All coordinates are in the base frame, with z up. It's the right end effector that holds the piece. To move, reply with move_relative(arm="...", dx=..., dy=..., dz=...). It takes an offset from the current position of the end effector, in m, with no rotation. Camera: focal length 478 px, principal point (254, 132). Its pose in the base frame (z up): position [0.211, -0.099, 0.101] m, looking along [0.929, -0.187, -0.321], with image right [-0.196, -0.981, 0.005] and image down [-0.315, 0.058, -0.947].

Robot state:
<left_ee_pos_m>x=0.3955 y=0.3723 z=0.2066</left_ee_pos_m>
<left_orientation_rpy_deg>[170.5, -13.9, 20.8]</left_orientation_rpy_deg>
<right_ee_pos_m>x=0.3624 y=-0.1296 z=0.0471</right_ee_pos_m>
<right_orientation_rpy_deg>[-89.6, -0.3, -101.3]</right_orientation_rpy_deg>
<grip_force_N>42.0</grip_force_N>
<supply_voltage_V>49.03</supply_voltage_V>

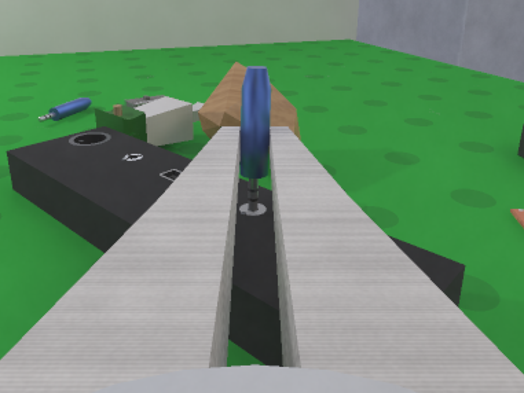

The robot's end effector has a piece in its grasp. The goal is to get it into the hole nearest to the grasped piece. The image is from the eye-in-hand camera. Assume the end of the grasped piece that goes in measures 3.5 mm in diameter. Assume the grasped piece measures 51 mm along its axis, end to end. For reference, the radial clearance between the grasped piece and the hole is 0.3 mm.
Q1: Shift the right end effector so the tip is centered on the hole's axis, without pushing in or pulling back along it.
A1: move_relative(arm="right", dx=0.0028, dy=-0.0006, dz=0.0000)
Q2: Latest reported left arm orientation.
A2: [170.5, -13.9, 20.8]
